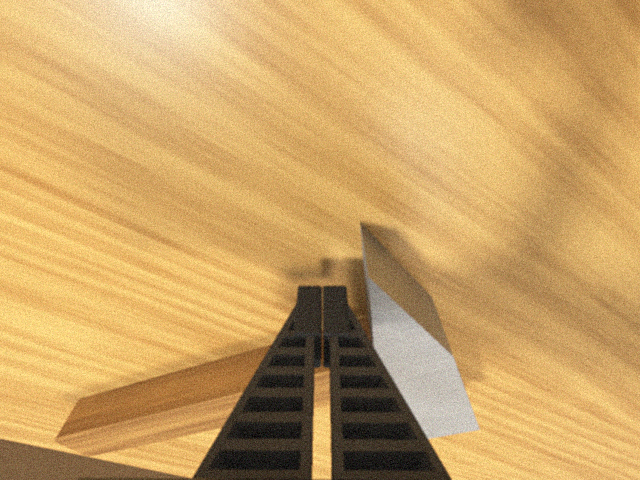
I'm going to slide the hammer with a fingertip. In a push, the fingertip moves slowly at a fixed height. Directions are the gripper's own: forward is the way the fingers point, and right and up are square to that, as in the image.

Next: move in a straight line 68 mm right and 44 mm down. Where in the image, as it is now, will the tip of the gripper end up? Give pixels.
(478, 371)

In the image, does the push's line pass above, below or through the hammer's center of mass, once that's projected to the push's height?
Above it

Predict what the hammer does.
It slides, and turns clockwise by about 45° (seen from above).
